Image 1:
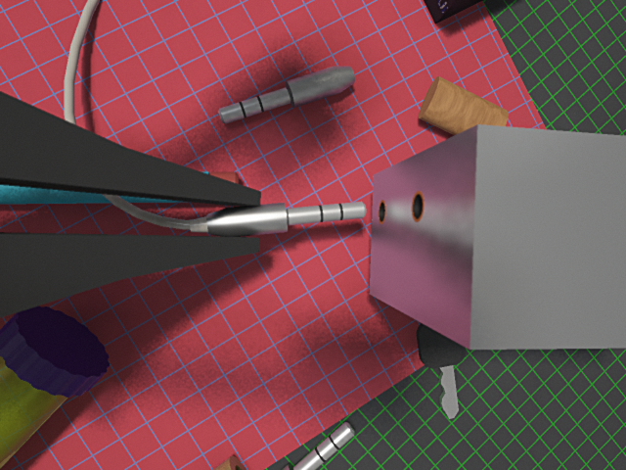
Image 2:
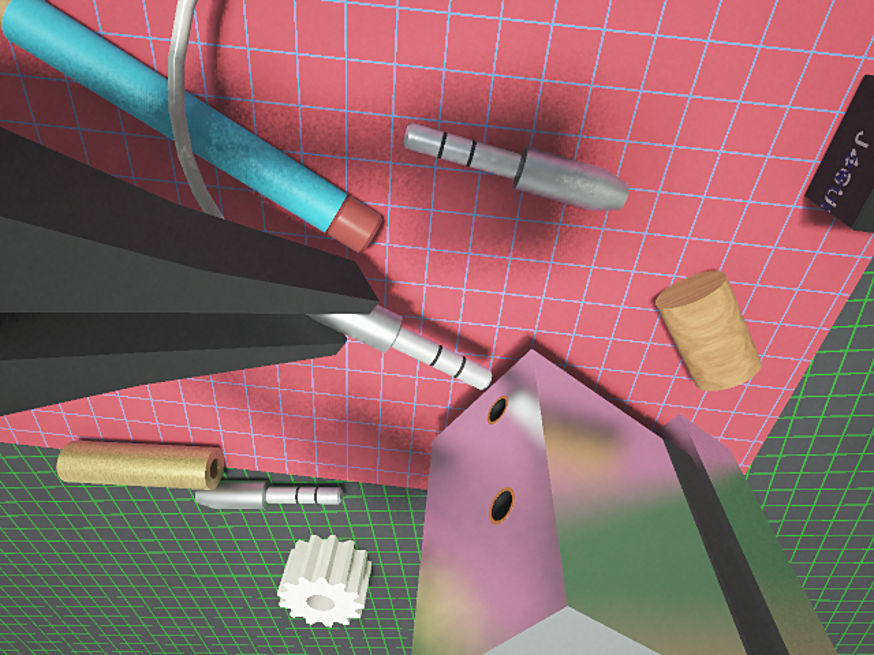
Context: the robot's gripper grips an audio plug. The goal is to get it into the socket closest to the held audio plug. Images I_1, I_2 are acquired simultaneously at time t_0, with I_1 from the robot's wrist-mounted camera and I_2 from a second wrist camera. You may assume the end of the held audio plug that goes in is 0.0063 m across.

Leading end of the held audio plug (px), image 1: (364, 209)
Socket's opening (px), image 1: (382, 212)
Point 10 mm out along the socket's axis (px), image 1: (354, 210)
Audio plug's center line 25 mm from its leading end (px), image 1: (298, 215)
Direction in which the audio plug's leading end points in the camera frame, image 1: [0.98, -0.10, 0.15]
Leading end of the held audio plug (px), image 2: (487, 380)
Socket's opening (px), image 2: (497, 409)
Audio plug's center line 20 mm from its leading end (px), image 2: (425, 350)
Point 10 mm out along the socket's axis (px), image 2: (468, 391)
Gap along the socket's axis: 4.3 mm
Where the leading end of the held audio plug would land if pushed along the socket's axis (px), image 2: (499, 388)
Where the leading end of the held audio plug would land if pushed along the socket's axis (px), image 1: (375, 210)
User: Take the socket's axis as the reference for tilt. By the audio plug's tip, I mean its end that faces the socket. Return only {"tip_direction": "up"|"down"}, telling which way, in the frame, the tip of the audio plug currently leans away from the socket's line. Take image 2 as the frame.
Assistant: {"tip_direction": "up"}
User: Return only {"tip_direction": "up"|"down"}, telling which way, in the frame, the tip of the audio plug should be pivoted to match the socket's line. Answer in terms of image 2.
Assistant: {"tip_direction": "down"}
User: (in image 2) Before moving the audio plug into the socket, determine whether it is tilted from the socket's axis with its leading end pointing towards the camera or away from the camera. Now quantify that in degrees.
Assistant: 4 degrees towards
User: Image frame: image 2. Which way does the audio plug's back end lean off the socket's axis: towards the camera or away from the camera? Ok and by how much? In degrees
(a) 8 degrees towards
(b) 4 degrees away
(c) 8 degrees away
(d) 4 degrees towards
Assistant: b
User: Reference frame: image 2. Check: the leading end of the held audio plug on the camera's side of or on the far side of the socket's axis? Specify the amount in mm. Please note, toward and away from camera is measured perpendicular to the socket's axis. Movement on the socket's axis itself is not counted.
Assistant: 6.2 mm to the far side
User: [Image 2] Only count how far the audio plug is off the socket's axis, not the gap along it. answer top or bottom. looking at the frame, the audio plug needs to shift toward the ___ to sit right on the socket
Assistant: bottom
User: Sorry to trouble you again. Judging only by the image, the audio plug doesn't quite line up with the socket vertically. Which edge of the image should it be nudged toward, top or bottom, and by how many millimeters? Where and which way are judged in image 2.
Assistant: Bottom, 5.3 mm
